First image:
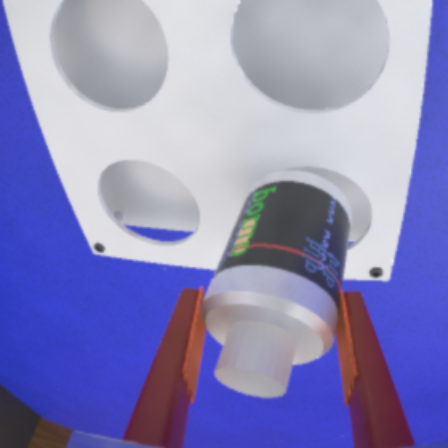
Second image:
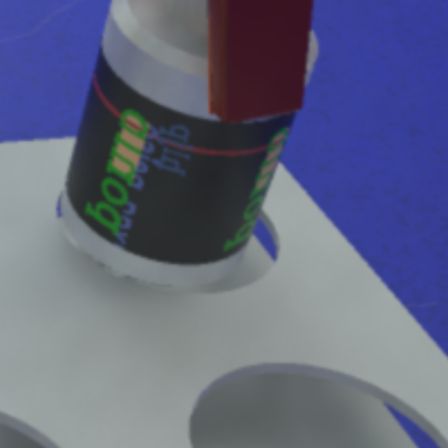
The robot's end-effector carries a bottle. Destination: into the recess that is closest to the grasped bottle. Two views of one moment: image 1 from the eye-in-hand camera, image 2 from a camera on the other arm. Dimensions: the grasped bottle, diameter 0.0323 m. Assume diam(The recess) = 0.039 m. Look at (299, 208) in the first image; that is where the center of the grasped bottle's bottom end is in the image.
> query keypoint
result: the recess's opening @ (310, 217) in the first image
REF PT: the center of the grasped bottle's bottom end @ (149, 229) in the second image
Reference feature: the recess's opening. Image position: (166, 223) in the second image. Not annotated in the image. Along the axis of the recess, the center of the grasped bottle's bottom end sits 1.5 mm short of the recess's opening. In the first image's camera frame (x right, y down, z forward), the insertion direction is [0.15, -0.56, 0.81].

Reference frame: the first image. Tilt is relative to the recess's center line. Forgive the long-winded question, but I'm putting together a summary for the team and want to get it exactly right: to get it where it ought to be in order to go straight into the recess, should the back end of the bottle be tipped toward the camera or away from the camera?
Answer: Toward
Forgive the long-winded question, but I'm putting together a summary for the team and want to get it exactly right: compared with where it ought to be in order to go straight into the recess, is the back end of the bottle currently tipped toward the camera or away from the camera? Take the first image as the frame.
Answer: Away
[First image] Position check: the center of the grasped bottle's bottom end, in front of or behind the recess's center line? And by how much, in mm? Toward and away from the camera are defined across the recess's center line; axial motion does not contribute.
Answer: 4.6 mm in front
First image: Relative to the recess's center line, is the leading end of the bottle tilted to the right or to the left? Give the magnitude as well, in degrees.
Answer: 5° right
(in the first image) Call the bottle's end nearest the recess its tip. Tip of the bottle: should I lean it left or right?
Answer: Left.
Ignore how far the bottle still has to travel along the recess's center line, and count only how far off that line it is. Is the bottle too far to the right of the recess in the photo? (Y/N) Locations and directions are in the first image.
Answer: N
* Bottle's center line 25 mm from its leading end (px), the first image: (281, 272)
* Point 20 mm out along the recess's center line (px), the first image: (305, 265)
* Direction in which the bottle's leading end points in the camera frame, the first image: [0.23, -0.59, 0.78]
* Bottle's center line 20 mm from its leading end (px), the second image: (177, 140)
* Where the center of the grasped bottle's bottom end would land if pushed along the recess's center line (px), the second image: (148, 236)
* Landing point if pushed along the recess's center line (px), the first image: (299, 204)
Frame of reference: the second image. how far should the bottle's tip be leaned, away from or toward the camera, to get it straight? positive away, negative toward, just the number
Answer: -3°
